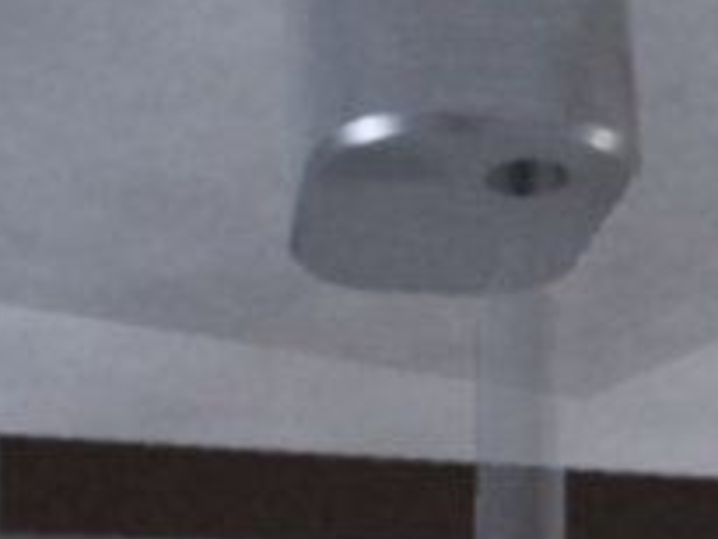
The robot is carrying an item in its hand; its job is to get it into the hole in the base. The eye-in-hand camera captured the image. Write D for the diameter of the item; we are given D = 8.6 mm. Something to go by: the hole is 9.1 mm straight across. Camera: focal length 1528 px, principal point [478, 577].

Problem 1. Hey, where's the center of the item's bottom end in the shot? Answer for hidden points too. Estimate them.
[519, 244]
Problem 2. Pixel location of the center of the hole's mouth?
[527, 178]
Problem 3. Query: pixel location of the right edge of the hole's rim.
[570, 175]
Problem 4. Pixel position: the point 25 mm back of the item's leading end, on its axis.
[519, 478]
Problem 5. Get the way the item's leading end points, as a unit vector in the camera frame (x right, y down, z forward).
[0.00, -0.99, 0.16]
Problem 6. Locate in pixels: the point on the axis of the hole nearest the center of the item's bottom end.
[530, 247]
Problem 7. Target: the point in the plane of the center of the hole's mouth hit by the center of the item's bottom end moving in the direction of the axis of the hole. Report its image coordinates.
[516, 174]
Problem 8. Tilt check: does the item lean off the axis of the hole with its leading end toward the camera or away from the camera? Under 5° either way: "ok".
ok
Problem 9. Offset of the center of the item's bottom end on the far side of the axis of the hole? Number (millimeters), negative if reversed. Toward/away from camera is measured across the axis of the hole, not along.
-1.0
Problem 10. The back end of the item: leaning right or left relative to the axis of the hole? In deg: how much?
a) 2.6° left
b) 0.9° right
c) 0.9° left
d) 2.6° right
a
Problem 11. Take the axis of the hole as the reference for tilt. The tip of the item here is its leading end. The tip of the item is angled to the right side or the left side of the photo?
It is angled to the right side.
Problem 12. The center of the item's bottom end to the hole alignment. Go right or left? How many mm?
right, 1.2 mm
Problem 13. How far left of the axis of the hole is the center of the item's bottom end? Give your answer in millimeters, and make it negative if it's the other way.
1.2
